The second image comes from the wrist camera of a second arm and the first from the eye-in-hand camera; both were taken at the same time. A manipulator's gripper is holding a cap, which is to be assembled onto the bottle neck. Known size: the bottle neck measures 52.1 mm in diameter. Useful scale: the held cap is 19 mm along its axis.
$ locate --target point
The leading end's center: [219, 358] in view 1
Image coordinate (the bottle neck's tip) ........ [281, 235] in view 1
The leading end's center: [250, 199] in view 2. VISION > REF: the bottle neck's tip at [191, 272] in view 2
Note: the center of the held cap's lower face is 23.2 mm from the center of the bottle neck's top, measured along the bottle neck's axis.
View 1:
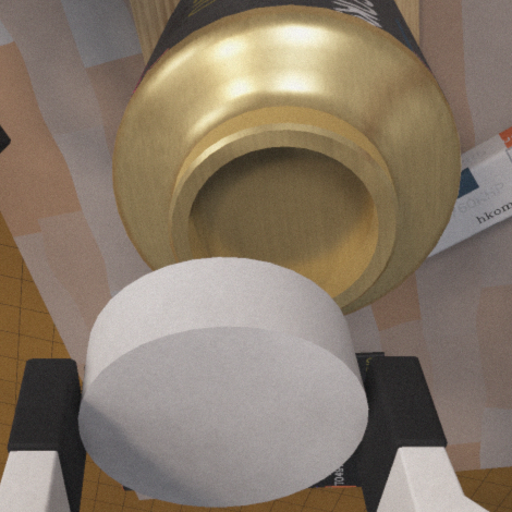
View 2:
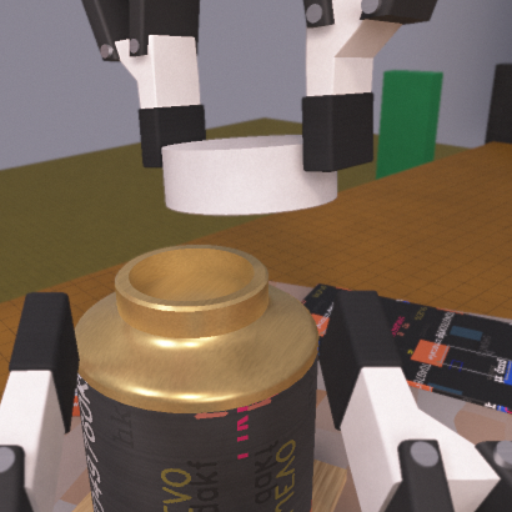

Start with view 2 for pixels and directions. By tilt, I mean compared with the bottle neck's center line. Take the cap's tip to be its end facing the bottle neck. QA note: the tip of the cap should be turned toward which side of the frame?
Left
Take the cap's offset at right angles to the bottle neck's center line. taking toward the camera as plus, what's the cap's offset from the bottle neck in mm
-6.2 mm
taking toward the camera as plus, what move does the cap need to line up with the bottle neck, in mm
+6.2 mm
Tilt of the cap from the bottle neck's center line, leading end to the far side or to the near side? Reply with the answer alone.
near side
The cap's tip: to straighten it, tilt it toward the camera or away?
Away, by 9°.
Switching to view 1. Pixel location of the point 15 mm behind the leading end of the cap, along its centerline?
[222, 413]
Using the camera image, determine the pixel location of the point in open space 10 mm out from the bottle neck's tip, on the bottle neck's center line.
[281, 259]
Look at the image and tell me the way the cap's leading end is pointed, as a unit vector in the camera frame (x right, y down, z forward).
[-0.02, -0.67, 0.74]
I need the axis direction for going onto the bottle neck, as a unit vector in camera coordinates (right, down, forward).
[0.09, -0.60, 0.80]
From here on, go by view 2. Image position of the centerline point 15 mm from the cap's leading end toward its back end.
[248, 153]
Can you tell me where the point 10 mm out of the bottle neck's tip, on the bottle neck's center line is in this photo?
[190, 244]
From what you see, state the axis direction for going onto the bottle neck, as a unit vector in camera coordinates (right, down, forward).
[0.05, 0.93, 0.37]
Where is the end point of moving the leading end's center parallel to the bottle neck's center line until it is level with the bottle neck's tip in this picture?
[250, 263]
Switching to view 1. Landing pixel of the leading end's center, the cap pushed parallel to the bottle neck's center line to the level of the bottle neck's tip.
[226, 295]
